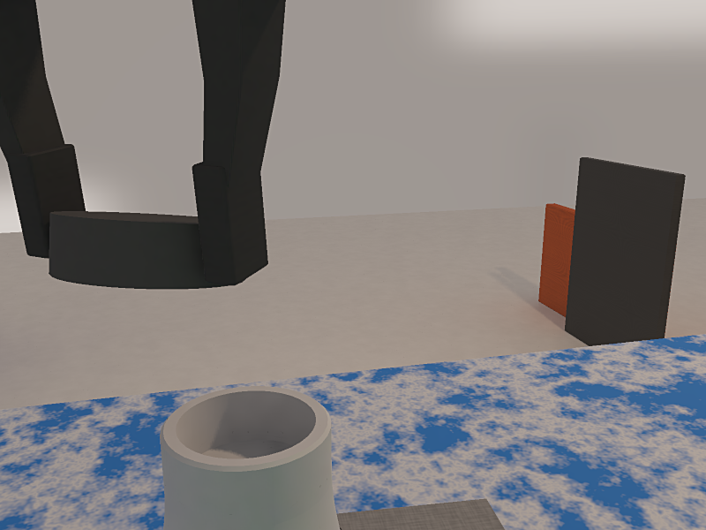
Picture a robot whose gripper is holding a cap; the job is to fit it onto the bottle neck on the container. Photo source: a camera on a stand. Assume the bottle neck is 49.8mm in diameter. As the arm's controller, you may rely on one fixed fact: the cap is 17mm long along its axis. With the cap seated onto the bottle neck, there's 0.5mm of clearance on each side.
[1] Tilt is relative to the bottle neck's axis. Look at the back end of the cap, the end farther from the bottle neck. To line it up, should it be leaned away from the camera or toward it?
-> Toward it

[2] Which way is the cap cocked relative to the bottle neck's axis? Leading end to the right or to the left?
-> left

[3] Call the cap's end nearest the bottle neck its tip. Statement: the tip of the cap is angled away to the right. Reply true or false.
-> false

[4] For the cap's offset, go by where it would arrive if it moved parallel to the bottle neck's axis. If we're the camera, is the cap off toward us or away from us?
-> away from us

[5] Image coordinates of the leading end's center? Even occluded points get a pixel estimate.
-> (151, 275)

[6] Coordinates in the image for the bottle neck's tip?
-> (246, 421)

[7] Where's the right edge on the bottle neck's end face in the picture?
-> (326, 412)

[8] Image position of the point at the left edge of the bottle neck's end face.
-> (163, 431)

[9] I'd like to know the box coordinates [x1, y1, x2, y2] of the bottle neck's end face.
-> [163, 386, 327, 465]

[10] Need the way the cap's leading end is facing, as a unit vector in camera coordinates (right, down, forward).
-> [-0.06, 0.99, 0.10]

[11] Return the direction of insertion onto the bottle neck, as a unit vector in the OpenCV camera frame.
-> [0.00, 0.97, 0.26]

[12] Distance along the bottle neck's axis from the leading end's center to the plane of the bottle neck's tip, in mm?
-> 43.2 mm

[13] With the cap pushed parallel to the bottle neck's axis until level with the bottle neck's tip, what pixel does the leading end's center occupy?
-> (162, 412)

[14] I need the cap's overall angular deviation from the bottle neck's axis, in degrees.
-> 10.2°
